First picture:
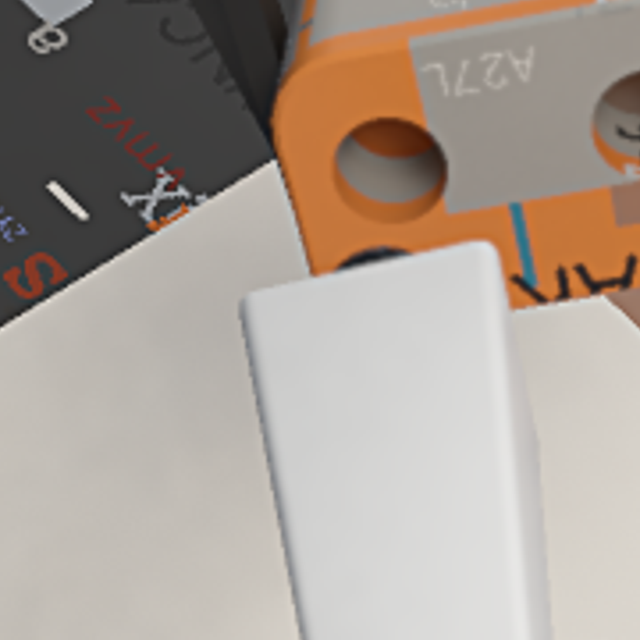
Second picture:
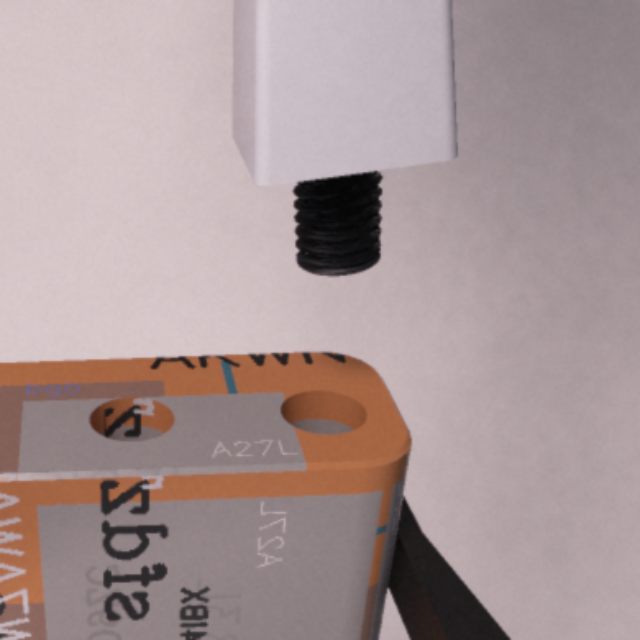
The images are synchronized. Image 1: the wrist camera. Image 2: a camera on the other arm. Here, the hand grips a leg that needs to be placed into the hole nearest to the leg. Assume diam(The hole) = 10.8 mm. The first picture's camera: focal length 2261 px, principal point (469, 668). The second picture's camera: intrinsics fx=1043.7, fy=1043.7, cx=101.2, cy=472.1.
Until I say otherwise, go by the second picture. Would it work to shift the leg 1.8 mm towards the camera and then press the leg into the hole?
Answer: No. Tilt the leg's back end 6° right, pivoting on its leading end. Then make that move, and slide it straight in.
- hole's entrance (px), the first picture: (390, 171)
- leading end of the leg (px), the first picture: (381, 294)
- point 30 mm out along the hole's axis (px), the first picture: (374, 338)
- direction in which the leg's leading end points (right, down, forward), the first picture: [-0.10, -0.62, 0.78]
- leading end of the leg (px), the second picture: (338, 260)
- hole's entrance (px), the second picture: (323, 411)
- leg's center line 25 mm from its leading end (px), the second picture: (335, 35)
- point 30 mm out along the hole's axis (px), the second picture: (348, 178)
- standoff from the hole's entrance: 19.6 mm
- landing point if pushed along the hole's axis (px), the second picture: (322, 404)
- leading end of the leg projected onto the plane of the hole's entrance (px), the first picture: (391, 189)
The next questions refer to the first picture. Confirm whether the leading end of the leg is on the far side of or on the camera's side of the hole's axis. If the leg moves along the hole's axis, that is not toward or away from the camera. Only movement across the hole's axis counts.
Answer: far side
